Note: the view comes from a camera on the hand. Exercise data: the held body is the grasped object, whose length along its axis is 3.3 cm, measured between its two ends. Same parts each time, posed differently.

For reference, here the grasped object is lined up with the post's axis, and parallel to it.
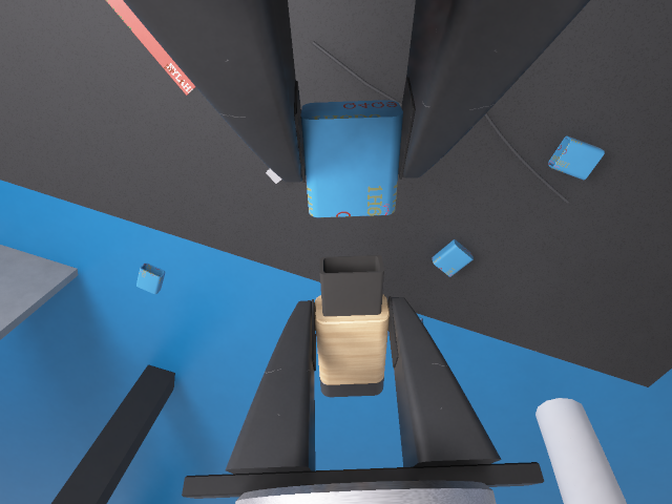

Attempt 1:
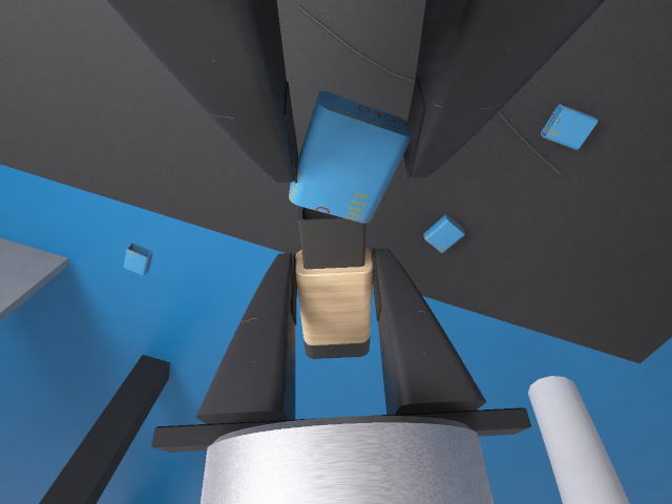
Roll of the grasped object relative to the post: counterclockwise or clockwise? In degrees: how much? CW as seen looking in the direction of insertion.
Clockwise, 1 degree
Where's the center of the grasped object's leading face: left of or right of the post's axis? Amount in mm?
Left, 0.4 mm
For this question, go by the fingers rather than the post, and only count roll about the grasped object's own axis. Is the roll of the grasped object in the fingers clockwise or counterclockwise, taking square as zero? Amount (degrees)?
0 degrees
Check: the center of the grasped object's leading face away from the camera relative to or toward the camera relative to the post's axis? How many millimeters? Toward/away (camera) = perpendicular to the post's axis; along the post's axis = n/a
Toward, 6.5 mm

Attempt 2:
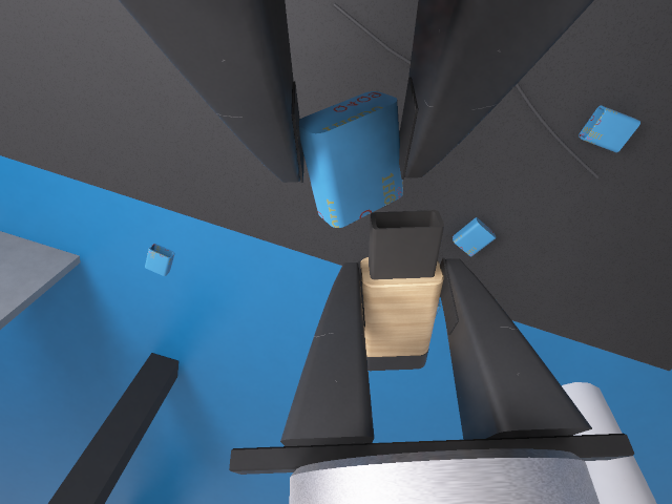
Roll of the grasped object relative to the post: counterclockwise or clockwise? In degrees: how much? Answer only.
Counterclockwise, 30 degrees
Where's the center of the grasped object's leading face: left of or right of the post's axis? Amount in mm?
Left, 16.4 mm
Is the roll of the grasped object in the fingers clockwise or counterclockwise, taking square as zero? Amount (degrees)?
Counterclockwise, 30 degrees
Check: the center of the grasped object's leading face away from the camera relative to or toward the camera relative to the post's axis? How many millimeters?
0.0 mm

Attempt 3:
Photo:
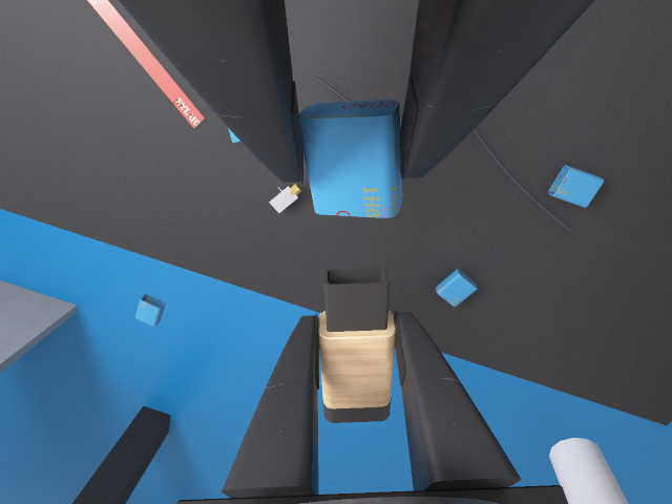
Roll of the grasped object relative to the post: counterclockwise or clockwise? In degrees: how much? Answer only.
Clockwise, 20 degrees
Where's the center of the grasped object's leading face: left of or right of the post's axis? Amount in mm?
Right, 0.7 mm
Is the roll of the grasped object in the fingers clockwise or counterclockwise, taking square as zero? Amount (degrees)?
Clockwise, 19 degrees
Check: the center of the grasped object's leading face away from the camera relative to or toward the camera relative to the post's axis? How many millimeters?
Away, 1.8 mm

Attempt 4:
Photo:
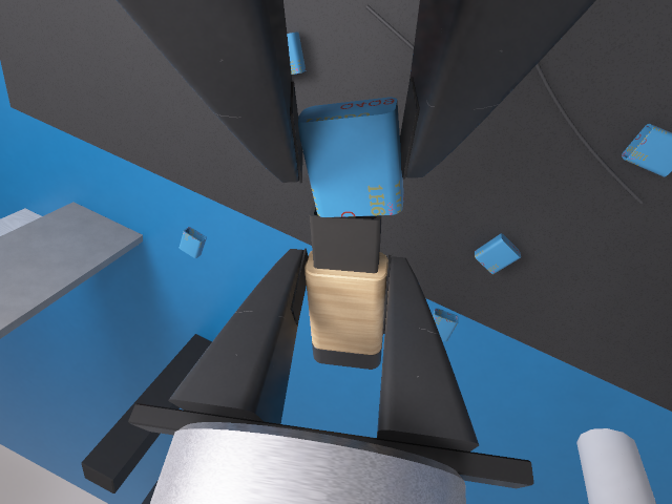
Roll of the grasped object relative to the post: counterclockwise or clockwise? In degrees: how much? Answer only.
Clockwise, 2 degrees
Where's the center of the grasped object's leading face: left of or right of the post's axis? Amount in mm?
Right, 5.1 mm
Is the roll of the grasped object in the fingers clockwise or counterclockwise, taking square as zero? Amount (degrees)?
Clockwise, 13 degrees
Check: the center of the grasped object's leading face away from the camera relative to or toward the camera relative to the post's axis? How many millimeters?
Toward, 0.3 mm
